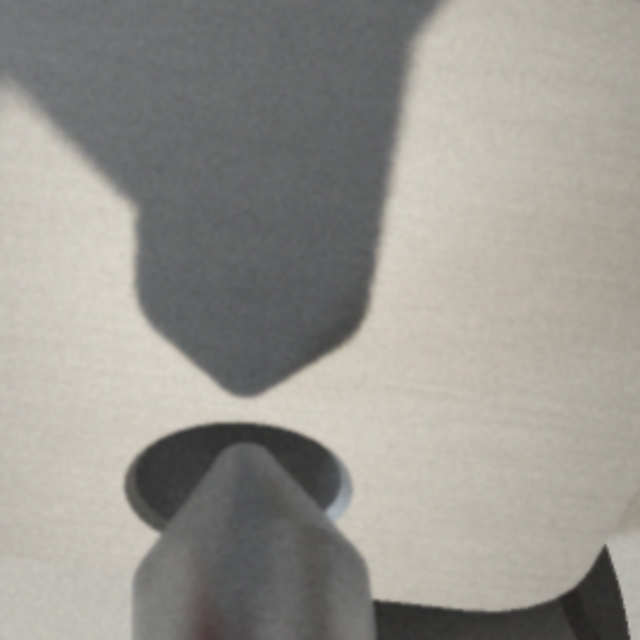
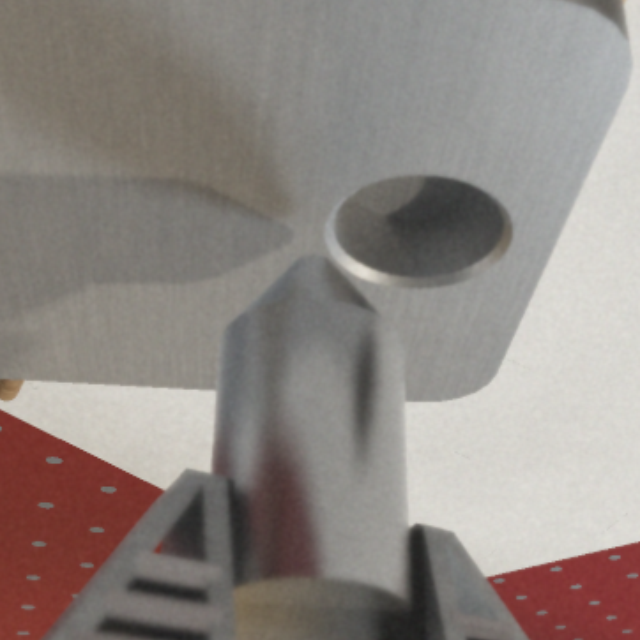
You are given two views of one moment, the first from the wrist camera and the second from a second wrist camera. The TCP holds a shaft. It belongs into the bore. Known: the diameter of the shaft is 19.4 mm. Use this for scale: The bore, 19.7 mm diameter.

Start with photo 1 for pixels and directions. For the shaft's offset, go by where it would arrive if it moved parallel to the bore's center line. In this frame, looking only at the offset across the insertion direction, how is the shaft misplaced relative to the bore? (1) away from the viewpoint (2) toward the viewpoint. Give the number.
2
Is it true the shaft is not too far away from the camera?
Yes
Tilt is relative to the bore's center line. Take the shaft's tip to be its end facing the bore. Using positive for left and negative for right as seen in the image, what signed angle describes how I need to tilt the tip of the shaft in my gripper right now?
-3°
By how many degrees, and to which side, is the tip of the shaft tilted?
3° to the left
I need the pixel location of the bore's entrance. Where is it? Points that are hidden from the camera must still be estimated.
(238, 489)
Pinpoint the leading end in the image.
(244, 458)
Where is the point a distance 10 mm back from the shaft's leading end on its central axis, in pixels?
(249, 565)
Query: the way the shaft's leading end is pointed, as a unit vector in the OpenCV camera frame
[-0.04, -0.61, 0.79]
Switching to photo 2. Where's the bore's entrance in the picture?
(419, 235)
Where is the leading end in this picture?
(314, 266)
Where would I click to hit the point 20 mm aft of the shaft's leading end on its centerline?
(311, 419)
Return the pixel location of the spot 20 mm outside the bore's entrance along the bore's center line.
(425, 386)
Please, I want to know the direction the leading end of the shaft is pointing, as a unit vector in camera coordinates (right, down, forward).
[-0.07, -0.86, 0.51]
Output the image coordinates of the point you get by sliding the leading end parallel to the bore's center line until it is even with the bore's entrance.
(314, 234)
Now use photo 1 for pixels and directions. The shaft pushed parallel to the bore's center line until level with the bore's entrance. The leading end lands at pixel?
(244, 413)
